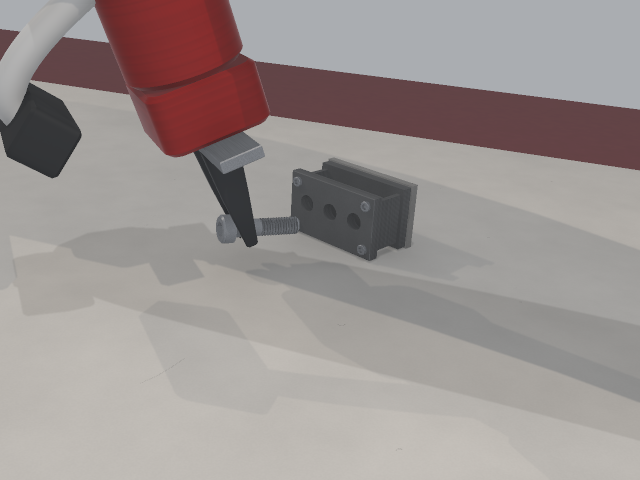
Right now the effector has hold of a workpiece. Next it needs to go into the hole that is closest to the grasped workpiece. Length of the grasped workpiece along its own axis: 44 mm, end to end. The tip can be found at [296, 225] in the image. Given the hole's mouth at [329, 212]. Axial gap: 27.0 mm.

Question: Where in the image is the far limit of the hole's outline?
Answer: [323, 214]
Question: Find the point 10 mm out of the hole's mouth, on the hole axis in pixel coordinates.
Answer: [317, 216]
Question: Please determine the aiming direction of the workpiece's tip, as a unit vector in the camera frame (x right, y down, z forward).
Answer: [0.90, -0.06, 0.43]
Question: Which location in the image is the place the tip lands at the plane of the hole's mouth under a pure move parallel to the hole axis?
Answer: [328, 214]
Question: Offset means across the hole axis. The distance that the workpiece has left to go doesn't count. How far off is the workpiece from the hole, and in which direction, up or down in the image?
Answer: 0.9 mm down
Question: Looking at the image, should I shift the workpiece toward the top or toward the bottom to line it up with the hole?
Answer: Shift it toward the top of the image.
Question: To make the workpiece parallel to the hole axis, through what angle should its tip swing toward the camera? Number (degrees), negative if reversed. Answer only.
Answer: -17
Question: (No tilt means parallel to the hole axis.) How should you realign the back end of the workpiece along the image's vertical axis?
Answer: Tilt it down
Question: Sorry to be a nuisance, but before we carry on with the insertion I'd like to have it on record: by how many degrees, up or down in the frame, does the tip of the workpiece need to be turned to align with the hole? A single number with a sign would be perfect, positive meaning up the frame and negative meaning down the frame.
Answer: +14°
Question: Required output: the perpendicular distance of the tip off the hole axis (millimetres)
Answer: 1.5 mm
